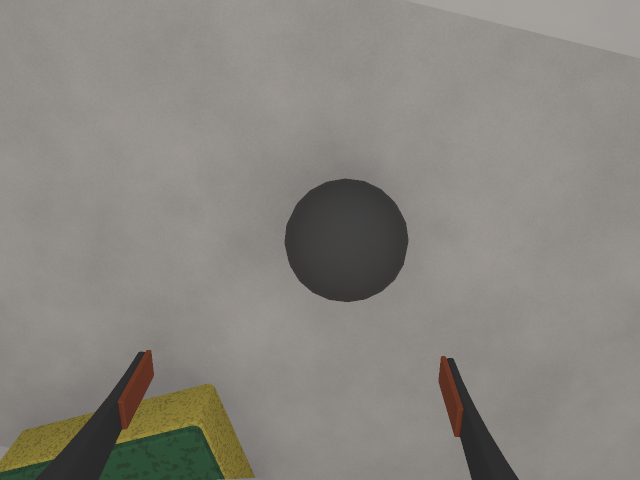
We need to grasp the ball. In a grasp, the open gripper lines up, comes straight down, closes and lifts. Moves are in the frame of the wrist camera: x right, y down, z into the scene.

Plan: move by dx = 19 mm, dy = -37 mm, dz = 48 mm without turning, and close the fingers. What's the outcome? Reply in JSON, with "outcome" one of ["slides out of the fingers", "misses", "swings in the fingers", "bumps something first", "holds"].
{"outcome": "holds"}

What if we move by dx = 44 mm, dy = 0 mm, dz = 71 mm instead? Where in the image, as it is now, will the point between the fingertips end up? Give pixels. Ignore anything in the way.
[400, 330]

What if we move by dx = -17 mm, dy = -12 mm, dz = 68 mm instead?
[263, 303]

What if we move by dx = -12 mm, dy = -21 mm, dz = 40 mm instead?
[270, 289]

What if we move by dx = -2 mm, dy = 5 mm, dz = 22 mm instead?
[293, 366]

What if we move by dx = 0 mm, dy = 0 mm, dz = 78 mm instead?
[303, 327]

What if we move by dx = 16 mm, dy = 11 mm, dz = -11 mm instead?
[347, 409]
